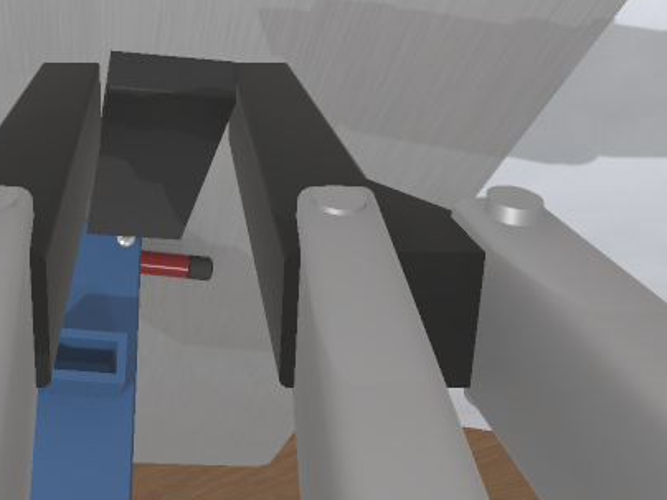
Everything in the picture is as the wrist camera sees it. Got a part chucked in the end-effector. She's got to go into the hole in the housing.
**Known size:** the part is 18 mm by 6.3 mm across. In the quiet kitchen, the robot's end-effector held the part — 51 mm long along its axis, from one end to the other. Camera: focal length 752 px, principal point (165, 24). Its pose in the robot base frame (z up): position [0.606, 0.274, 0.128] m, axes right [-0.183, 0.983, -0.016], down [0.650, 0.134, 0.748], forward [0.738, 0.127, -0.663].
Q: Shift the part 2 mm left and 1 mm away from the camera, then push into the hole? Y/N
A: No. Swing the part's back end 4° away from the camera, pivoting on its tip. Then make that move, and guide it straight in.
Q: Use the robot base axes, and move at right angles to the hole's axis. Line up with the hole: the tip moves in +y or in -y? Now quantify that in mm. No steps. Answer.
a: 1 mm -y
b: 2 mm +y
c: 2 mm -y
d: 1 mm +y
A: c
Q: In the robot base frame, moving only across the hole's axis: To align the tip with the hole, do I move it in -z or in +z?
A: -z
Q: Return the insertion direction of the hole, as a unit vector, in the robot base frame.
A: [1.00, 0.00, 0.00]
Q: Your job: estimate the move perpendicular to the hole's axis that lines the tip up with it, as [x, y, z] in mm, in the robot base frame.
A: [0.0, -1.9, -1.9]
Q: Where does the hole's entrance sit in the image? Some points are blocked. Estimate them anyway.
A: (81, 354)
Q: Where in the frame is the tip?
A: (134, 221)
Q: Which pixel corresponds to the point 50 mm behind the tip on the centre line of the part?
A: (172, 78)
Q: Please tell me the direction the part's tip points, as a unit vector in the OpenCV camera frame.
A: [-0.14, 0.61, 0.78]
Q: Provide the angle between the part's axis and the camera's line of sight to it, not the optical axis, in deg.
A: 24°
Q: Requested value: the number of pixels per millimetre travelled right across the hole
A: 3.6
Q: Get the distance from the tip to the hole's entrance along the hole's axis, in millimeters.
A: 85 mm
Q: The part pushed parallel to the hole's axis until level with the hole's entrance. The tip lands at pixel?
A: (87, 362)
